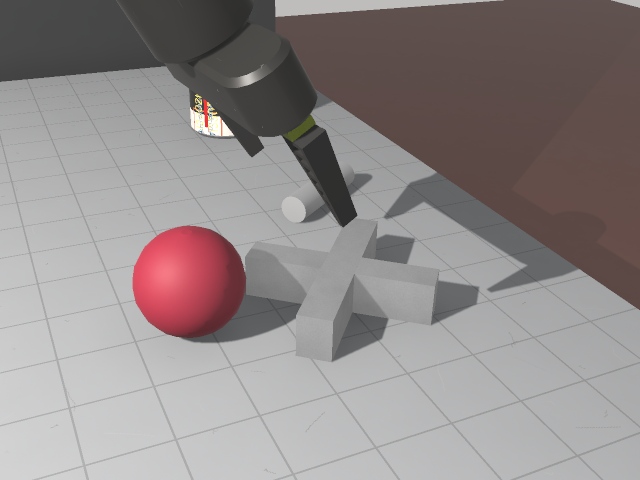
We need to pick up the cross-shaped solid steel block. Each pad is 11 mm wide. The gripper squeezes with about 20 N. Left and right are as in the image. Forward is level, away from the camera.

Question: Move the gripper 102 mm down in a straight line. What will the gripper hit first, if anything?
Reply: The cross-shaped solid steel block
